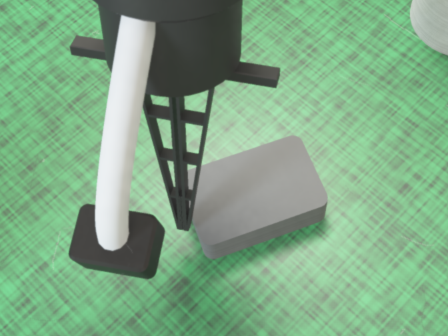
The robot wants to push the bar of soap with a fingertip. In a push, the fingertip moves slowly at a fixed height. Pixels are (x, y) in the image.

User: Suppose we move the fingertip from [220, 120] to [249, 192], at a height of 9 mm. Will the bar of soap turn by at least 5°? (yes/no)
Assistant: no
